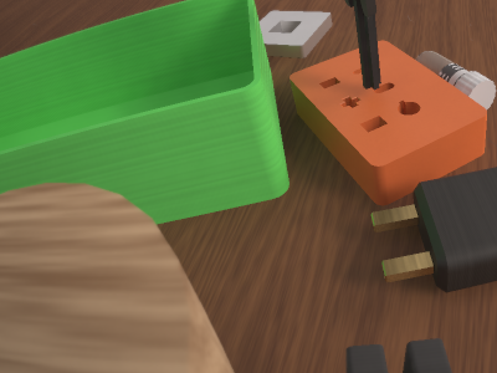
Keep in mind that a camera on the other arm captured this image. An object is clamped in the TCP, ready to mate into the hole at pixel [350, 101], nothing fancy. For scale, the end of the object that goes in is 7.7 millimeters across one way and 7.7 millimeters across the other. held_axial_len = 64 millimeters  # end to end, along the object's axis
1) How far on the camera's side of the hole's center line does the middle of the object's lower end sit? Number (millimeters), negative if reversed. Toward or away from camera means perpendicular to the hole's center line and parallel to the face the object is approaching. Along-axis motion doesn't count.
-5.4
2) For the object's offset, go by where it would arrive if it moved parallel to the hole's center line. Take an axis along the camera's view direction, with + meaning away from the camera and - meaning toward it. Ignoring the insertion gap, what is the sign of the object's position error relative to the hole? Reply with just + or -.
+
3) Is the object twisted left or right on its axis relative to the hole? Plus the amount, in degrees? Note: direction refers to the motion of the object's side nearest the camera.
Hard to tell from this view: probably between 15° left and 14° right. I'd look again from closer, or from another side.
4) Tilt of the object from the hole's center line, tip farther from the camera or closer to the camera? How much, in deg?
1° farther
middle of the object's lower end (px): (372, 85)
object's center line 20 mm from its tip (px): (368, 45)
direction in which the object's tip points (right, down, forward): [0.11, 0.77, 0.63]
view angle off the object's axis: 56°
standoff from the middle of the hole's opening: 3.7 mm
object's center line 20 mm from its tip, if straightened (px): (367, 45)
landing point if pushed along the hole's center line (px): (373, 92)
